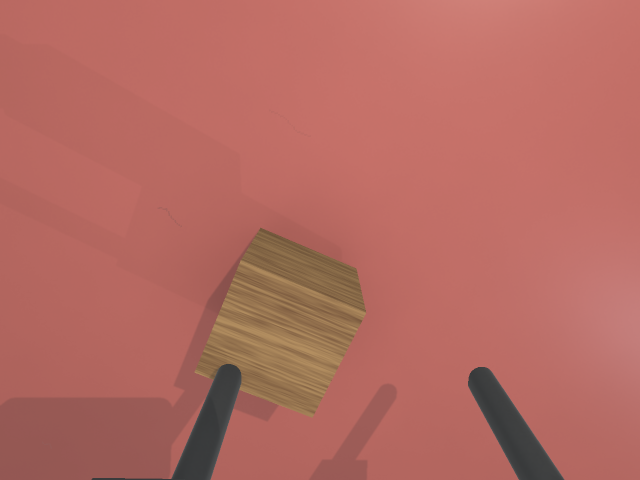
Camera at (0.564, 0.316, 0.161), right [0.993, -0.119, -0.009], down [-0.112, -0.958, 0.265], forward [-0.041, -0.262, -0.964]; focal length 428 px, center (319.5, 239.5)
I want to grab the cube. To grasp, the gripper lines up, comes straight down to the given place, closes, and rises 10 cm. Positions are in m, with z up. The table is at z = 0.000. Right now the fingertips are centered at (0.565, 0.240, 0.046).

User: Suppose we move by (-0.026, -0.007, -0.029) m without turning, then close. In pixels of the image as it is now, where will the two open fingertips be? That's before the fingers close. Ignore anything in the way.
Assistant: (191, 356) and (373, 358)

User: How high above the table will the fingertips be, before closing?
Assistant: 0.017 m

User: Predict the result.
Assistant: It slips out as the fingers close.

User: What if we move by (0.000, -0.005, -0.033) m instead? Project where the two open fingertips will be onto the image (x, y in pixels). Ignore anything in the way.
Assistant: (259, 338) and (440, 340)

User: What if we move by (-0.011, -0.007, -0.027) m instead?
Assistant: (229, 353) and (414, 355)
